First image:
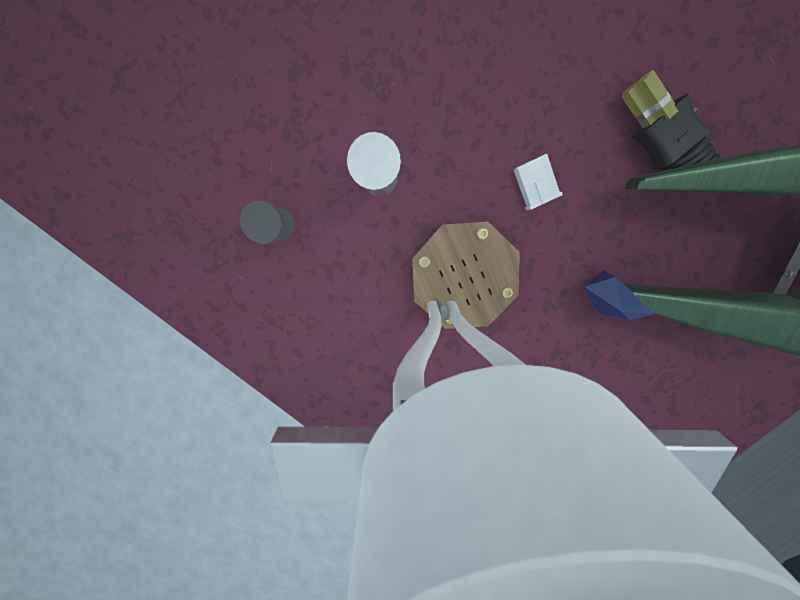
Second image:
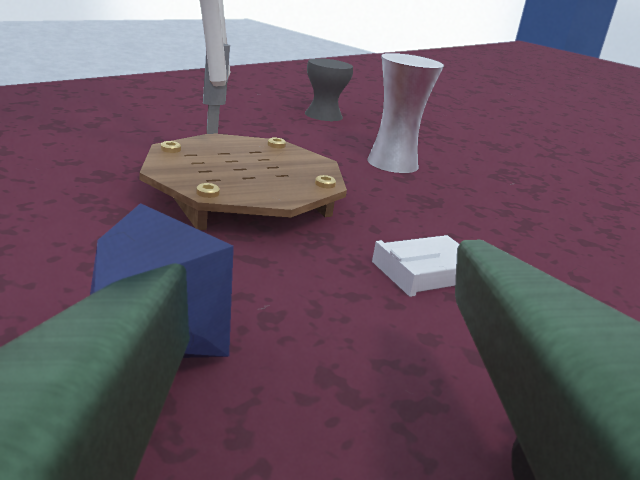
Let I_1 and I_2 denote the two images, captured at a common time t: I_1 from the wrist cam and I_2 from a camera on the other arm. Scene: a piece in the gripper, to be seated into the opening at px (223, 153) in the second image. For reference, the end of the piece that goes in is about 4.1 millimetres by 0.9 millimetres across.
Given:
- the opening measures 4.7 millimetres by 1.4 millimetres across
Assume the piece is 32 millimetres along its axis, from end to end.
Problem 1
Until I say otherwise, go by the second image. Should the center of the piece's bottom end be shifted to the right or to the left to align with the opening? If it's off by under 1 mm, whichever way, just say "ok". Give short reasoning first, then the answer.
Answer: Tip at (212, 133), opening at (223, 153)
Gap along the axis ≈ 4.1 mm
Pushed straight in, it lands at (211, 143)
Its miss has a component of 13.0 px to the left
Scale that way ≈ 2.78 px/mm
Offset = 13.0 / 2.78 = 4.7 mm
Answer: right

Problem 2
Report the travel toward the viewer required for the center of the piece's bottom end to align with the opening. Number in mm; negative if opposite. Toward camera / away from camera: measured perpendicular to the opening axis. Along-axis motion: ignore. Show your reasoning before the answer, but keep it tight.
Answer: The second image: tip at (212, 133), opening at (223, 153)
The first image: tip at (435, 300), opening at (449, 290)
Let g be the gap along the axis, d the offset away from the second image's camera, and s the offset to the right in the second image
s ≈ -4.7 mm
In the second image it looks 7.1 mm out along the axis: 0.94 g + 0.33 d = 7.1
In the first image it looks -10.7 mm across the axis (right is positive): -0.81 d + 0.59 s = -10.7
Solving: g = 4.1 mm, d = 9.8 mm
Answer: 9.8
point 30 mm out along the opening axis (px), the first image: (458, 301)
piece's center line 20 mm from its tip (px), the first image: (440, 307)
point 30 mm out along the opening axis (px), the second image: (229, 69)
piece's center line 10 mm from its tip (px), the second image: (213, 107)
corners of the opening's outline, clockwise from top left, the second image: (216, 153), (229, 152), (230, 154), (218, 154)
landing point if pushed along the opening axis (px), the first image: (434, 299)
